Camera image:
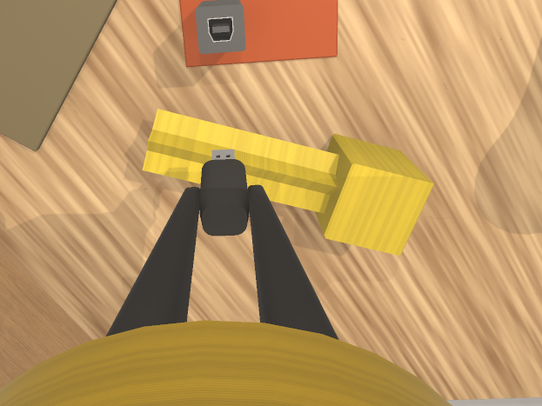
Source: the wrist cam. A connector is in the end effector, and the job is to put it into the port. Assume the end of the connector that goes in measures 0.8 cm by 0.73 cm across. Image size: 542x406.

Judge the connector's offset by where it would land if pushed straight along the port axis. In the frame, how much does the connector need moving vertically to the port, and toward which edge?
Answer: 43 mm, toward the top edge

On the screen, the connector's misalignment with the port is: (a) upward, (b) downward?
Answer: (b) downward

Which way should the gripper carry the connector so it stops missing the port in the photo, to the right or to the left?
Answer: It should carry it to the left.

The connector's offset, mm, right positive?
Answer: 1 mm

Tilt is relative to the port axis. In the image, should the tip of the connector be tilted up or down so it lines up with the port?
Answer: down
